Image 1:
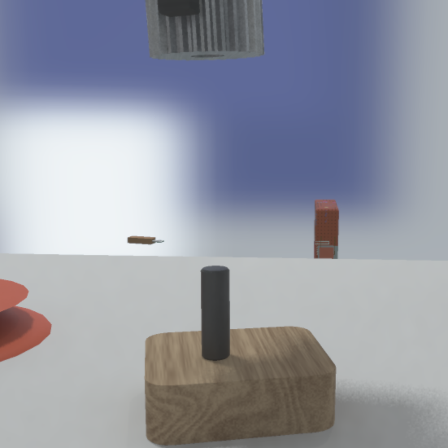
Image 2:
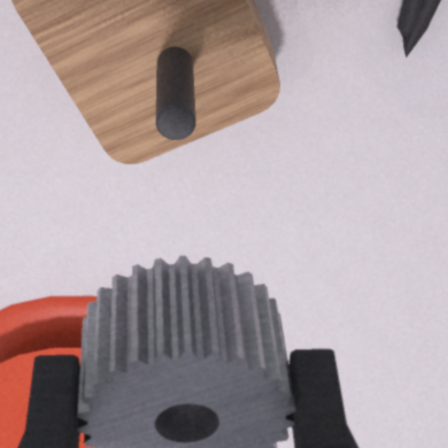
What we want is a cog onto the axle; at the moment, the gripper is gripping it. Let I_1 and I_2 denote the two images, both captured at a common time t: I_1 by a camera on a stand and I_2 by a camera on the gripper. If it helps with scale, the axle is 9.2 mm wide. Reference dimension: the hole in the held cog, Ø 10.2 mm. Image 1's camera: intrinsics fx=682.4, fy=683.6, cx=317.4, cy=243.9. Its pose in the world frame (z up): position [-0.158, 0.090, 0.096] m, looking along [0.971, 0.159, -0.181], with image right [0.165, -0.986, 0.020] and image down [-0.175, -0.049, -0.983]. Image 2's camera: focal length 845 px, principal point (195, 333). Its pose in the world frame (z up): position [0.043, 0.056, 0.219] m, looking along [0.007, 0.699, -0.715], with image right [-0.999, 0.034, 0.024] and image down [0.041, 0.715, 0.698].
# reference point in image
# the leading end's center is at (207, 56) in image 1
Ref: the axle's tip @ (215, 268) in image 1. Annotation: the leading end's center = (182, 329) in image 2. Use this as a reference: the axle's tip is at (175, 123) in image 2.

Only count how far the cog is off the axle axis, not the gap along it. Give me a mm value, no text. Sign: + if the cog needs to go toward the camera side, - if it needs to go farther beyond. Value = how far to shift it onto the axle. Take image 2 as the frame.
1.7
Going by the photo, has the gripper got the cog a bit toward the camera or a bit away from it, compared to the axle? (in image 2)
A bit away from the camera, 1.7 mm.
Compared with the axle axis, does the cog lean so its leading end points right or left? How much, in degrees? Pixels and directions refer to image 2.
1° left
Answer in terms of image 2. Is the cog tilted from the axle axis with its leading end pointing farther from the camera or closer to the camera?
closer
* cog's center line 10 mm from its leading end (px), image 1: (205, 21)
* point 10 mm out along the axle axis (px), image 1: (215, 237)
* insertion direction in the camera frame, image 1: [-0.02, 0.98, 0.18]
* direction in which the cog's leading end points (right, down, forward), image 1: [0.03, 0.98, 0.19]
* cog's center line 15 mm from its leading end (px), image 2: (185, 397)
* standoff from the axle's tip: 65.3 mm
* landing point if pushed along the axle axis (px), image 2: (178, 130)
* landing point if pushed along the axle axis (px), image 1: (209, 268)
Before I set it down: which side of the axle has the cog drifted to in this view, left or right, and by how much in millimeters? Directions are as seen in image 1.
Left, 1.8 millimeters
